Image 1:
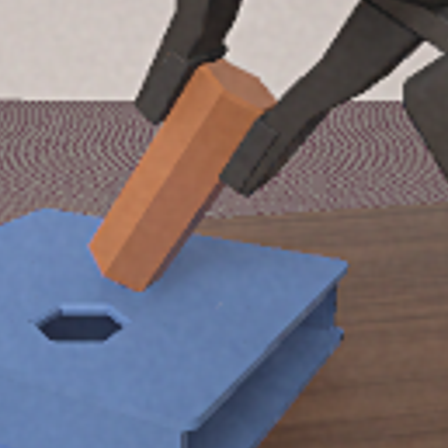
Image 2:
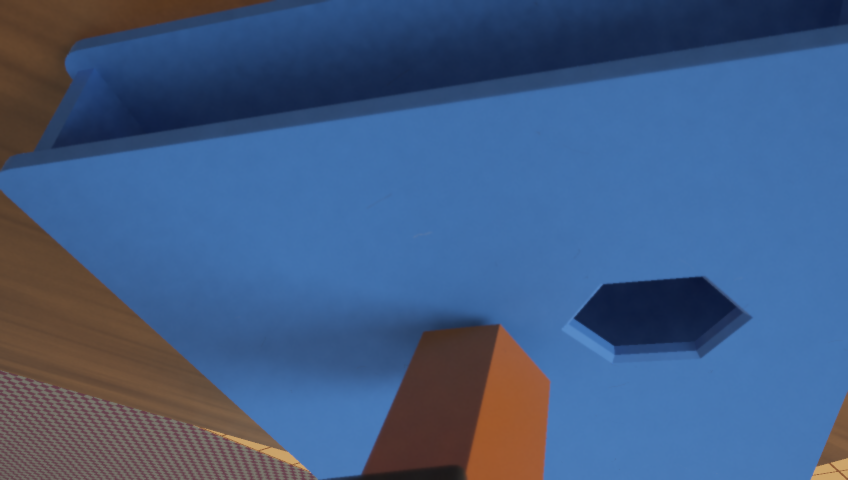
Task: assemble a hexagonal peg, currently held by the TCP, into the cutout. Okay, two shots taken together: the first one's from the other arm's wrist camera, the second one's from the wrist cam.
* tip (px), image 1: (123, 264)
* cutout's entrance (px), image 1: (80, 321)
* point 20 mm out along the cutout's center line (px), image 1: (79, 253)
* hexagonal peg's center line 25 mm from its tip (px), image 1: (161, 205)
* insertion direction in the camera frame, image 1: [0.01, 0.96, 0.28]
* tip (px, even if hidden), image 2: (474, 383)
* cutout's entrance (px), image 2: (653, 323)
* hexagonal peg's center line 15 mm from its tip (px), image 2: (460, 437)
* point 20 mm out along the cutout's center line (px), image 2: (669, 449)
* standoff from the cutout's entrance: 6.6 mm
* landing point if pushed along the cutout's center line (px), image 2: (476, 347)
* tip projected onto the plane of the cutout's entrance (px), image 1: (123, 284)
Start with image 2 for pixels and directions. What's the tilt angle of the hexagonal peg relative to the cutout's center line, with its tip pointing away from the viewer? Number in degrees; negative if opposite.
33.3
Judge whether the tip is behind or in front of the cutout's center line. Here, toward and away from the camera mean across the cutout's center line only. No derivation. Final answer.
behind
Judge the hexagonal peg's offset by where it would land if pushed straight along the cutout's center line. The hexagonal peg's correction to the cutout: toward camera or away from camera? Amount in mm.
Toward camera, 7.0 mm.
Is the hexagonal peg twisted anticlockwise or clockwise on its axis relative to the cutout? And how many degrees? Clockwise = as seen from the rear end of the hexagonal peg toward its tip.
1.3 deg anticlockwise
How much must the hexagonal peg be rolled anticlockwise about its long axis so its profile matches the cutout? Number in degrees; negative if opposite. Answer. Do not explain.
-1.3
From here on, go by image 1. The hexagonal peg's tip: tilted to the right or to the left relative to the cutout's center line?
left
